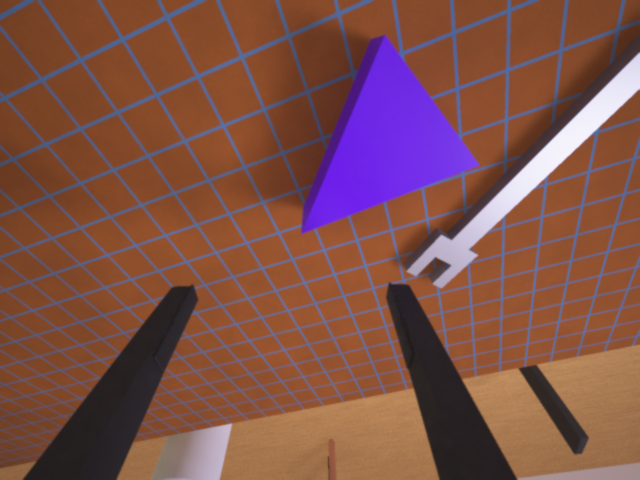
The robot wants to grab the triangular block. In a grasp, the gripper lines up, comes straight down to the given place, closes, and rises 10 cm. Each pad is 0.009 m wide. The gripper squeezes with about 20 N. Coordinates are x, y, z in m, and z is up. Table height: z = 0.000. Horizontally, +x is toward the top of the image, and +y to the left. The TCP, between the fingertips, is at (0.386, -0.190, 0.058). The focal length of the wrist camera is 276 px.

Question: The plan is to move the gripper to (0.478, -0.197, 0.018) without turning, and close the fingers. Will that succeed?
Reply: No.

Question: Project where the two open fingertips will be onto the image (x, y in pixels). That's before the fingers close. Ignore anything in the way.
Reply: (194, 25) and (418, 27)
